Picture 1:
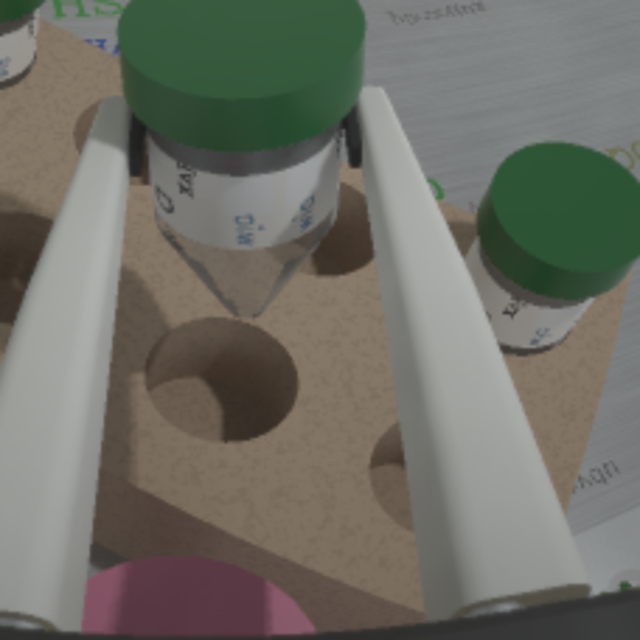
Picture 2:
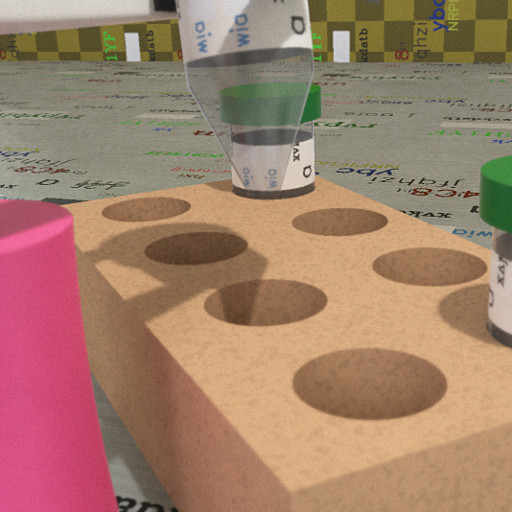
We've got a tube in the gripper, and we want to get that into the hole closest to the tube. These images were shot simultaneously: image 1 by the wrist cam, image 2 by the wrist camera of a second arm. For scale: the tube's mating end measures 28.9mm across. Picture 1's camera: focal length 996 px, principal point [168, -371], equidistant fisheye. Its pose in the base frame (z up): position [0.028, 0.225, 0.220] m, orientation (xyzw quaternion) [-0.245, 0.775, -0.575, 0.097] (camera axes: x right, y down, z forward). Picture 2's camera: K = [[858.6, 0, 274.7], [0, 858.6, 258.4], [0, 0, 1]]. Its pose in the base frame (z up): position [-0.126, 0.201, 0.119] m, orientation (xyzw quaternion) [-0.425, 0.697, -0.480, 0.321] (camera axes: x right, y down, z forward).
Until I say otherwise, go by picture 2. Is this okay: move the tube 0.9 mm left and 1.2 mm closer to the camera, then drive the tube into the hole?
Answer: No. Tilt the tube's upper end 4.2° right and 12.3° closer to the camera, pivoting on its tip. Then make that move, and slide it straight in.
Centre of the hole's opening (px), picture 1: [222, 377]
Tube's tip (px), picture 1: [247, 303]
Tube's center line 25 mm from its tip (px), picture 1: [245, 207]
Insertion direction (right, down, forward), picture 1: [-0.13, 0.94, 0.32]
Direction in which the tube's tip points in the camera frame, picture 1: [0.05, 0.98, 0.20]
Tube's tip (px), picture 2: [264, 193]
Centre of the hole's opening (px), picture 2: [265, 301]
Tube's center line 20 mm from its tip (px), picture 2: [254, 104]
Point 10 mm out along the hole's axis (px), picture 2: [263, 261]
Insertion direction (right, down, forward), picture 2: [0.04, 0.94, 0.33]
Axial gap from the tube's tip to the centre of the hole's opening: 26.1 mm
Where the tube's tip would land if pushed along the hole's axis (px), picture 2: [269, 299]
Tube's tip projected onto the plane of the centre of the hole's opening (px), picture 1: [221, 371]
